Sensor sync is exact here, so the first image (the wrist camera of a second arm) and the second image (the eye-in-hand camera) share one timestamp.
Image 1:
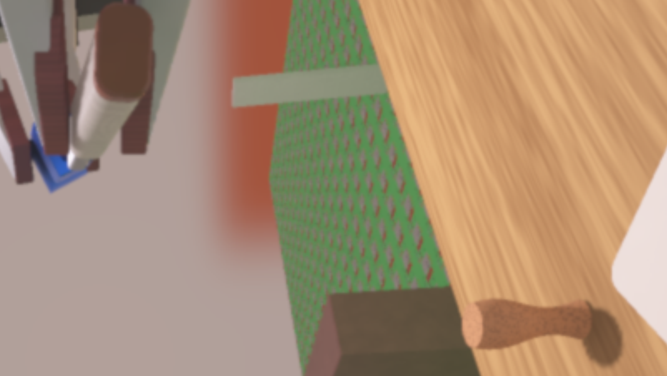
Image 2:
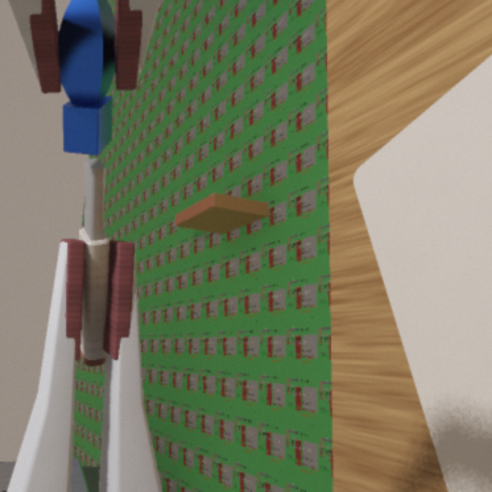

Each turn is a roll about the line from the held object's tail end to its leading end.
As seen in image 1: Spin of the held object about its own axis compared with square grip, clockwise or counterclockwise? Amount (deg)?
17° counterclockwise
